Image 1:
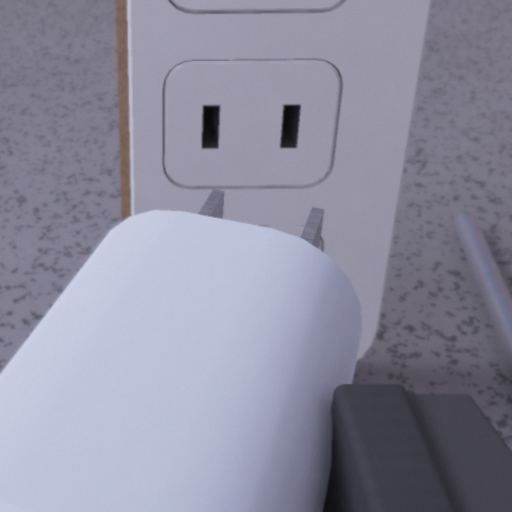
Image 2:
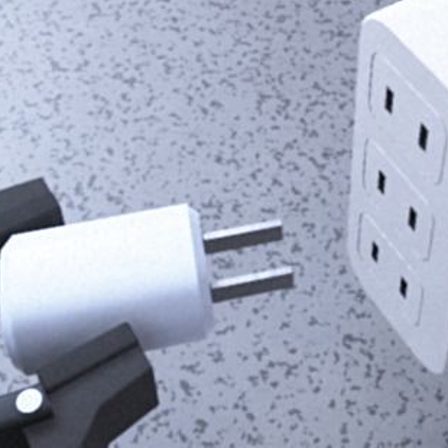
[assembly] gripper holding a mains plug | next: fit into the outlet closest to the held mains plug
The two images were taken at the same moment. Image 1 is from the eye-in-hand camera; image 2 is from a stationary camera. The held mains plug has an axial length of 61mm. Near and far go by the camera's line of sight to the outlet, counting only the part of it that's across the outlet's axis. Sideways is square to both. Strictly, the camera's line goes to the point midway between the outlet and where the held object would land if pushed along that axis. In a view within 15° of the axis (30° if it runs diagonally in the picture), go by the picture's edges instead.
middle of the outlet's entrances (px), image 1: (250, 126)
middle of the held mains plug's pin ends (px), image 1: (266, 218)
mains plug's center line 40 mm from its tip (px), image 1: (160, 442)
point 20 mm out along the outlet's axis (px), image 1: (266, 185)
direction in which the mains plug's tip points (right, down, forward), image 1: [0.36, -0.48, 0.80]
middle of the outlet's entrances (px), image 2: (396, 200)
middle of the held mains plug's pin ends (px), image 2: (288, 252)
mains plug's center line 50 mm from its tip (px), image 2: (62, 296)
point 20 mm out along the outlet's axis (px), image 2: (326, 238)
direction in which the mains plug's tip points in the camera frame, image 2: [0.97, -0.15, 0.20]
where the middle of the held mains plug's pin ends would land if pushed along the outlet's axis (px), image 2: (393, 195)
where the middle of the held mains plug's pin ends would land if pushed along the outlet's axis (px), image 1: (242, 125)

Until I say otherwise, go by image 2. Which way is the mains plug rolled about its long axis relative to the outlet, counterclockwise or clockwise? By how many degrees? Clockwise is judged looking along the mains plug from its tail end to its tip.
clockwise, 1°

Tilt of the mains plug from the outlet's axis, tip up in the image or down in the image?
down

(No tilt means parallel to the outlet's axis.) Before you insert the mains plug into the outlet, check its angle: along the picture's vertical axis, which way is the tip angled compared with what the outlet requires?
Down

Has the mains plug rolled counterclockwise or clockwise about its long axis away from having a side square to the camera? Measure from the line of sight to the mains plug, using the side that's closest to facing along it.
counterclockwise

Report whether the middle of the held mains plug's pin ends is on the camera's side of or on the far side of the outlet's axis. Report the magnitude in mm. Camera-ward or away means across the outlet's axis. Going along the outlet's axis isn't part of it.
0 mm

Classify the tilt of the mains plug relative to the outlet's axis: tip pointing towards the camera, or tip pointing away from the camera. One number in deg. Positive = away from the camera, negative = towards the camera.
-12

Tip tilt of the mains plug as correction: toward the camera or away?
As correction, the tip should be tilted 12° away from the camera.
